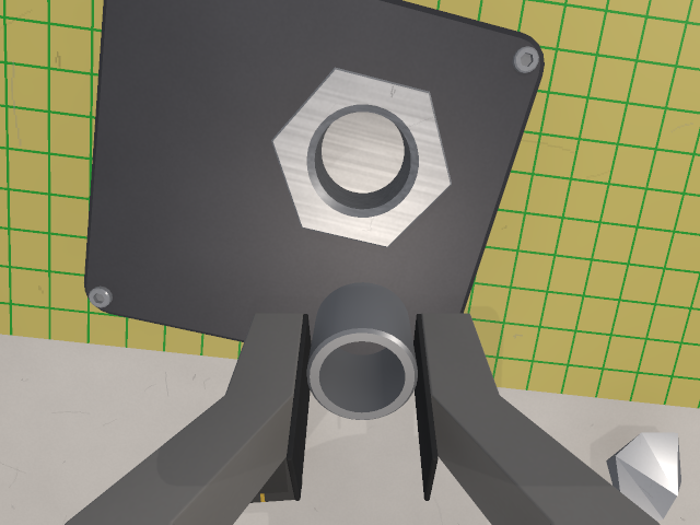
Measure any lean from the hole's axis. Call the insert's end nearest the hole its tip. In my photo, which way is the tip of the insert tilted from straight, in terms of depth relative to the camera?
Toward the camera

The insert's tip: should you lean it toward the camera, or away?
away

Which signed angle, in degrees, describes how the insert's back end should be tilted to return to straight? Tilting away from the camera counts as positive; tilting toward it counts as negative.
-5°

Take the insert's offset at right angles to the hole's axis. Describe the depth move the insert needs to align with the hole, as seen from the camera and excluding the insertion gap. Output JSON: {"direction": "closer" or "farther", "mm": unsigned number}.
{"direction": "closer", "mm": 35.1}

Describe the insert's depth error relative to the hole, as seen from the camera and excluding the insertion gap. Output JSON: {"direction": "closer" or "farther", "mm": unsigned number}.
{"direction": "farther", "mm": 35.1}
